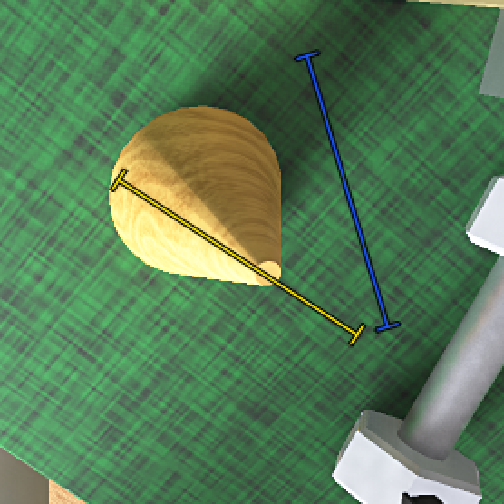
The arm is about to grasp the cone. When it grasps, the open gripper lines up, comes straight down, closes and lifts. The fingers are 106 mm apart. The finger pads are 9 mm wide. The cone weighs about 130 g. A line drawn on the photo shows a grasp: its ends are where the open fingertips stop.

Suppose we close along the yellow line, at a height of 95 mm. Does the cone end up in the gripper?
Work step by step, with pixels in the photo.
Open fingertips: (118, 180) and (357, 334)
Way in: clear.
The fingers overlap it by 20 mm from their tips.
Width at the pads: 20 mm
Once gripped, the pads press on it about 20° from head-on.
Weight: about 130 g
Center of mass: (210, 210), 3 mm horizontally from the middle of where it's gripped
The pads can hold that.
Answer: Yes
